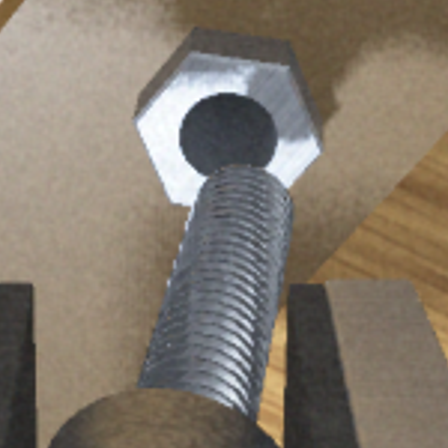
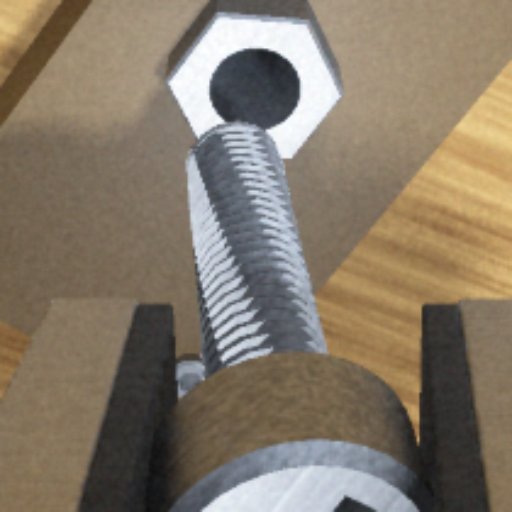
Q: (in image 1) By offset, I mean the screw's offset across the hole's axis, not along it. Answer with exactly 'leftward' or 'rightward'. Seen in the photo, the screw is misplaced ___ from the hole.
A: rightward
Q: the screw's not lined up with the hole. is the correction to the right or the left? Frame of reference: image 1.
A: to the left
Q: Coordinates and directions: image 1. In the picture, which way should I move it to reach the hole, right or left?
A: left
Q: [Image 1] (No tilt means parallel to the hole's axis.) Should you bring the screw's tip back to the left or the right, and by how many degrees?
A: The left, 5°
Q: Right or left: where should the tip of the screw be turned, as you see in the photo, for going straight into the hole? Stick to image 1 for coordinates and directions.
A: left
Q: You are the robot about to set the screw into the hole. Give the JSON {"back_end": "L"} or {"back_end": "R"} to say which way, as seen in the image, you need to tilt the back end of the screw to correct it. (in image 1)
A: {"back_end": "R"}
